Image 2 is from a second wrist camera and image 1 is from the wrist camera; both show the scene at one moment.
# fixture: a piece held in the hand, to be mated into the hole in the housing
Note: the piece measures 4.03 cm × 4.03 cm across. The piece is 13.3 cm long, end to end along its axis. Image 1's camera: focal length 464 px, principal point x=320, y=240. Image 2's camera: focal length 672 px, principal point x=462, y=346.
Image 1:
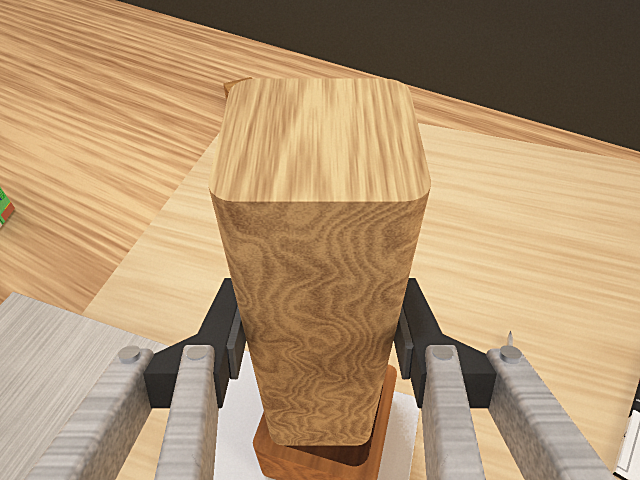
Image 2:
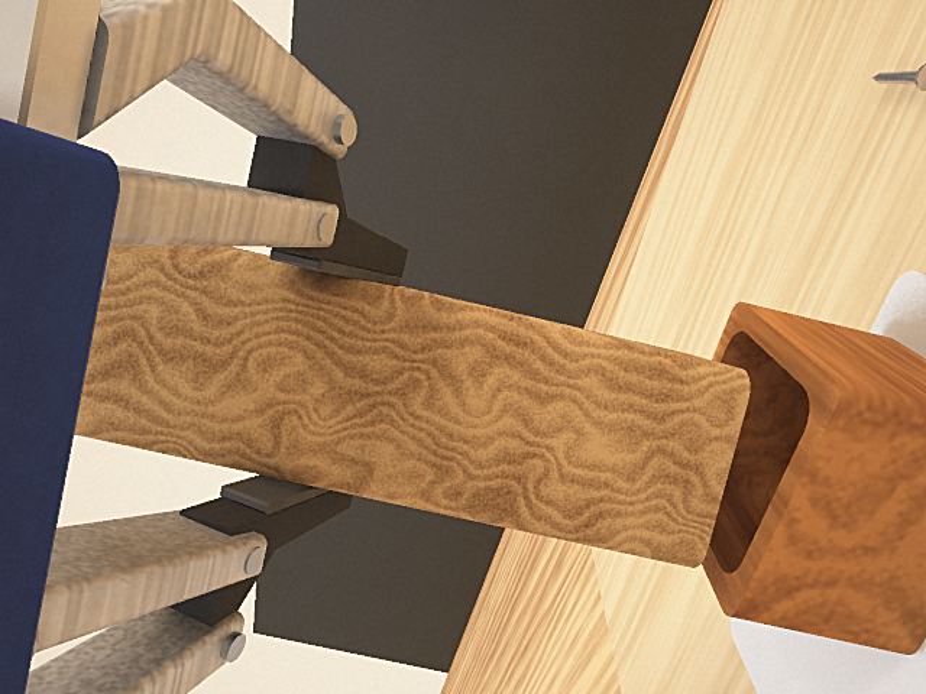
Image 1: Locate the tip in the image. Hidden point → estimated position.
x=320, y=394
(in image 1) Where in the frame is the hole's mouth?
x=328, y=405
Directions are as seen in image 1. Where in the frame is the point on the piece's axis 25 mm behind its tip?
x=320, y=368
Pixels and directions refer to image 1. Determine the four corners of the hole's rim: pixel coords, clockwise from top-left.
x=297, y=350, x=385, y=374, x=365, y=470, x=265, y=440
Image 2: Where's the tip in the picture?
x=687, y=450
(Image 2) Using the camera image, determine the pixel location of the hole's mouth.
x=733, y=444
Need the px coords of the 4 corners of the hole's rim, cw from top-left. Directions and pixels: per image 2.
x=736, y=323, x=818, y=401, x=729, y=587, x=674, y=473
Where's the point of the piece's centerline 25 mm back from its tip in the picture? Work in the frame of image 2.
x=576, y=425
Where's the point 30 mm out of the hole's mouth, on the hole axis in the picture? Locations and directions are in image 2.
x=599, y=413
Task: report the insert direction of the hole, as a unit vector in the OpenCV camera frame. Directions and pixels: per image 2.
[0.97, 0.23, 0.05]
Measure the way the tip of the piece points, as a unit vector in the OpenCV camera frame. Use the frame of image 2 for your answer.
[0.97, 0.22, 0.06]
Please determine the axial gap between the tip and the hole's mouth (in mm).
9
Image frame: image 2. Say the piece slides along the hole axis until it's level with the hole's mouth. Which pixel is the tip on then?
x=726, y=459
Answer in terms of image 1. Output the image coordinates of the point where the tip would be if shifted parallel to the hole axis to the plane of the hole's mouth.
x=320, y=403
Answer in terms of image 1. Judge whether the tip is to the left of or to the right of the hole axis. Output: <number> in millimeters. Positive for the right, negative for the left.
-4
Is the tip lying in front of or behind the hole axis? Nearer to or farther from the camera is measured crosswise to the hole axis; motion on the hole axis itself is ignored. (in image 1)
behind
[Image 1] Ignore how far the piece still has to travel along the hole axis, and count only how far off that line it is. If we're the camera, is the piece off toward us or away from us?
away from us
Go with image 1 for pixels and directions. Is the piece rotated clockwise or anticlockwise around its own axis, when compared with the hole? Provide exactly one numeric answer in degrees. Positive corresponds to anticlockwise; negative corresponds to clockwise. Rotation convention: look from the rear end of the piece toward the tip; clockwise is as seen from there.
16
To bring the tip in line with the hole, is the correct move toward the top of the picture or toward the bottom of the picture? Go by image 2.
up
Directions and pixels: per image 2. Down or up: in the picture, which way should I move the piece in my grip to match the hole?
up
